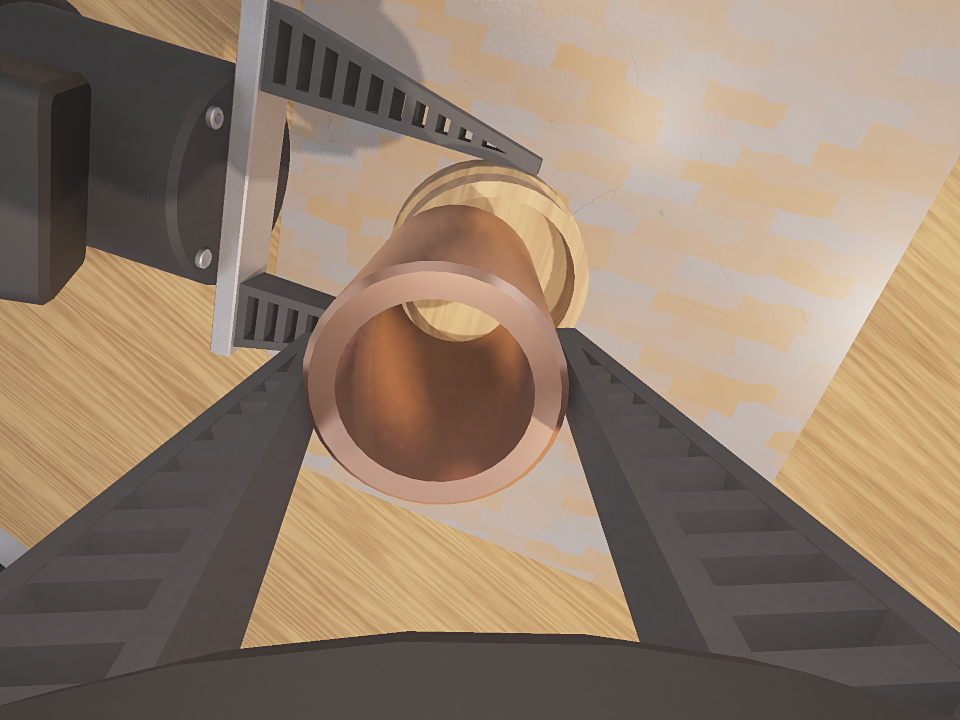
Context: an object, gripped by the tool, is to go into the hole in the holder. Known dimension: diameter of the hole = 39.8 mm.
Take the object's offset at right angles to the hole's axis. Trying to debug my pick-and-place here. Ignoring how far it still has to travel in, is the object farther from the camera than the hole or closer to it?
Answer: Closer
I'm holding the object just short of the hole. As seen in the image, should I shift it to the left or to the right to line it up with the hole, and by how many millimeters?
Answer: To the right, 7 mm
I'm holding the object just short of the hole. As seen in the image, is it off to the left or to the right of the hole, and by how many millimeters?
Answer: To the left, 7 mm
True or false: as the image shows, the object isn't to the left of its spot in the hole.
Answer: False
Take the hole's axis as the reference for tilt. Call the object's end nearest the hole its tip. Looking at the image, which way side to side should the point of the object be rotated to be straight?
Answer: Left
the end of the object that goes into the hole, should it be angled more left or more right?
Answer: left
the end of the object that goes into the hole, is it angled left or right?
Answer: right
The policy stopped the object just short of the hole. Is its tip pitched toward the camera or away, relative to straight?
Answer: Its tip is pitched away from the camera.
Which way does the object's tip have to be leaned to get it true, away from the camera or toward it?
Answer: Toward
